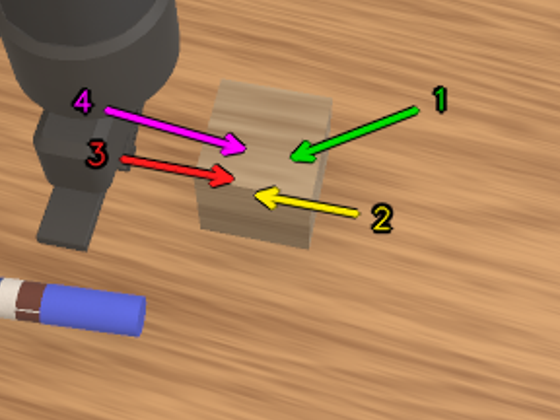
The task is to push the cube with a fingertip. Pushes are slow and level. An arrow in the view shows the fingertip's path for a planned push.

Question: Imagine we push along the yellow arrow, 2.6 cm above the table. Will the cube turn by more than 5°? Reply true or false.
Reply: true
